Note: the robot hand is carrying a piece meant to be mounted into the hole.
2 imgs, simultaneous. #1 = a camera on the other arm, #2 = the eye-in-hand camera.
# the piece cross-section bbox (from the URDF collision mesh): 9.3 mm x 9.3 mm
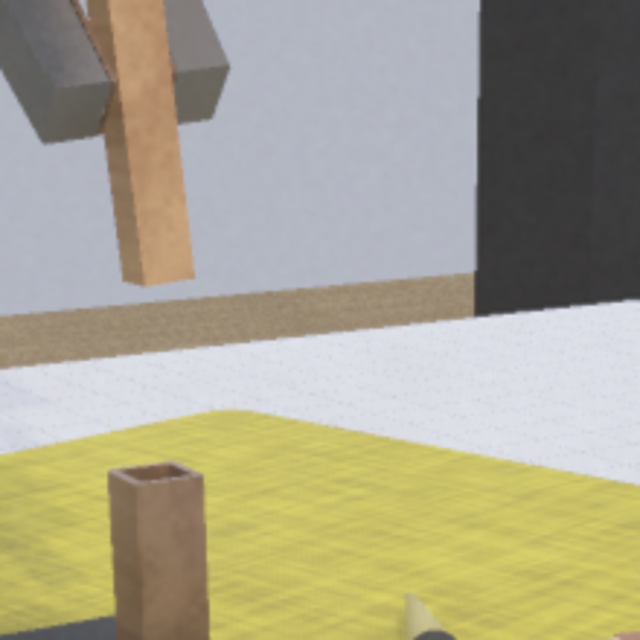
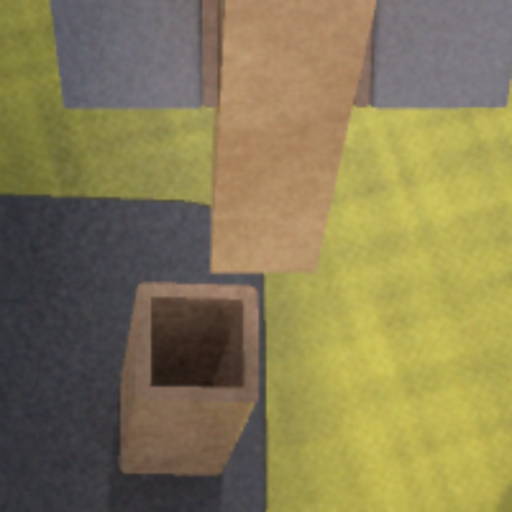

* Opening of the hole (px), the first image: x=155, y=472
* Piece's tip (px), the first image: x=158, y=280
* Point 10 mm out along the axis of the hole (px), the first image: x=152, y=416
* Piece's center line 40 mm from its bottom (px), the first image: x=127, y=29
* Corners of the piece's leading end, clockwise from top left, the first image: x=122, y=281, x=171, y=273, x=195, y=278, x=145, y=287
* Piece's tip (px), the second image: x=262, y=223
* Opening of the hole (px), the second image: x=197, y=342
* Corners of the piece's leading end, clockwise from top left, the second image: x=210, y=175, x=313, y=176, x=315, y=272, x=211, y=271
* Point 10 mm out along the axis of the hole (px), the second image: x=206, y=313
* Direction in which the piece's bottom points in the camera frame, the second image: [-0.04, 0.35, 0.94]
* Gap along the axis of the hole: 32.8 mm
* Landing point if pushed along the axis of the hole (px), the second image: x=223, y=333
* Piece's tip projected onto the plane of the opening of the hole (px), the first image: x=167, y=469
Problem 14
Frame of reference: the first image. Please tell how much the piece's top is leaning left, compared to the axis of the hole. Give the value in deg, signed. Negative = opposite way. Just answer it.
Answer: 4.5
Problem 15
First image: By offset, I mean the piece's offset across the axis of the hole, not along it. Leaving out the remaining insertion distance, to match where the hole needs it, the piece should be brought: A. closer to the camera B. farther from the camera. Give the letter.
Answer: A
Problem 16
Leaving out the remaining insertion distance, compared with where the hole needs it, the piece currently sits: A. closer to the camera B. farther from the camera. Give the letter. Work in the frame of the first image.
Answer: B
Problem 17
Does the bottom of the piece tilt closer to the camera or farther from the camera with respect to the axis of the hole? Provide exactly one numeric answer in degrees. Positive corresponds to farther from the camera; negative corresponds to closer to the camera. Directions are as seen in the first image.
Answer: 1.3
